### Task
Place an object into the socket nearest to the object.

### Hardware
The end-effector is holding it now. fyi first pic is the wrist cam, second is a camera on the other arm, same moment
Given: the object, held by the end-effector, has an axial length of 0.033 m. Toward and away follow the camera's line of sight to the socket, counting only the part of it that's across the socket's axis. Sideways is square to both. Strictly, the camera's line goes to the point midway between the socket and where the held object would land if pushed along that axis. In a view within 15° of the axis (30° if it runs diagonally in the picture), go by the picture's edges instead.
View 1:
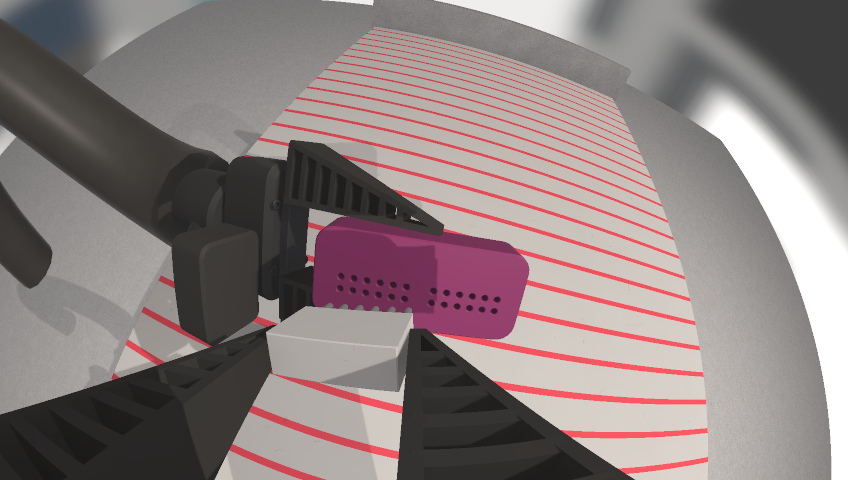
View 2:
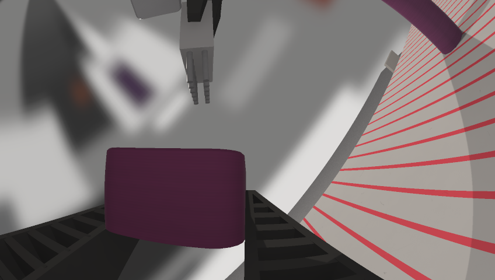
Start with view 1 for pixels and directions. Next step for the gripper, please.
Tilt the object's back end 9.4 degrees right and 4.8 degrees away from the camera, pivoting on its leading end. Roll it 9.8 degrees clockwise, as seen from its back end. Move the object 2 mm left and 2 mm away from the camera. Then slide it straight in.

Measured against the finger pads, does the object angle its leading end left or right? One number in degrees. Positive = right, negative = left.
7.7
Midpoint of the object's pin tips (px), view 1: (368,316)
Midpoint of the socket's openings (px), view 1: (372,288)
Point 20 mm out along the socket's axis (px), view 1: (363,311)
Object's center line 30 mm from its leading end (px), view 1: (333,357)
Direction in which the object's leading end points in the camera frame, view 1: [0.12, -0.11, 0.99]
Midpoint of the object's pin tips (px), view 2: (200,94)
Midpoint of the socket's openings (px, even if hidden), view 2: (197,160)
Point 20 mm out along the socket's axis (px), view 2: (200,103)
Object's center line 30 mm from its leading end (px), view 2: (198,30)
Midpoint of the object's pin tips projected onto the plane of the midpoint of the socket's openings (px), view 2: (195,161)
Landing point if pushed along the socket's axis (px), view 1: (378,286)

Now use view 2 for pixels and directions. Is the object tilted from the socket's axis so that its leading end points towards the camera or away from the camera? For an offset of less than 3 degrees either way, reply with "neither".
Away

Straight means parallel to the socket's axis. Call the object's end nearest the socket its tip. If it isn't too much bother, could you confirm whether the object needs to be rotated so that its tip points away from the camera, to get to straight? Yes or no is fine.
No

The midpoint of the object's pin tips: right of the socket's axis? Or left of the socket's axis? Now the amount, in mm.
Left, 1 mm
